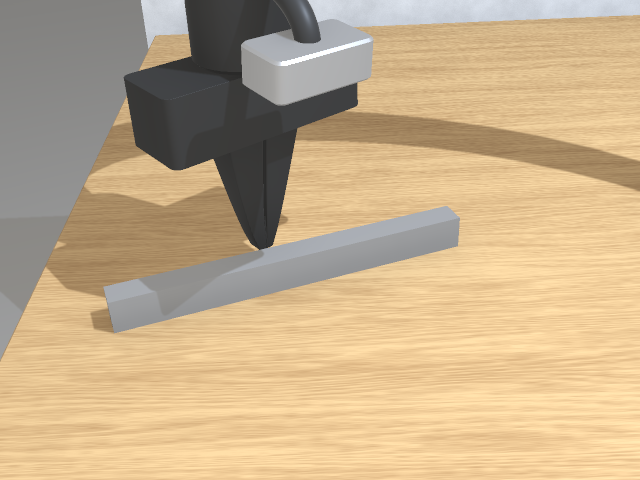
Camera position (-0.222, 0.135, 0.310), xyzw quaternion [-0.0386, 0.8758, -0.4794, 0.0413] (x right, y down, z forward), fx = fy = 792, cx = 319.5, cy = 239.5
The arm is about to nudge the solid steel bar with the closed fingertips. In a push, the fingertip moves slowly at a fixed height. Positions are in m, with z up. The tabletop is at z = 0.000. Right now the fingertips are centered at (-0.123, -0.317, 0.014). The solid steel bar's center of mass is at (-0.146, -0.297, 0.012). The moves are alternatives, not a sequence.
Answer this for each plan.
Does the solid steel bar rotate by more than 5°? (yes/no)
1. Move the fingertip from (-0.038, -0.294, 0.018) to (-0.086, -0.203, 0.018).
yes
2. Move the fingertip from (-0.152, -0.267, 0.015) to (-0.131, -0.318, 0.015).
yes
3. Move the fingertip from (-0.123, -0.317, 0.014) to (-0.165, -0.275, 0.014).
yes
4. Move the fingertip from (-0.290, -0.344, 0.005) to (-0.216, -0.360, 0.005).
yes
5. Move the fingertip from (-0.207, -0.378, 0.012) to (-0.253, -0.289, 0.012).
yes
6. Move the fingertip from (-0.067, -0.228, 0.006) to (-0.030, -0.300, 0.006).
yes
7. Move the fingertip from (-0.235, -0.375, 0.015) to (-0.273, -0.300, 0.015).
yes
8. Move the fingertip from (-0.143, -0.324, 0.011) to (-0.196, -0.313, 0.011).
yes
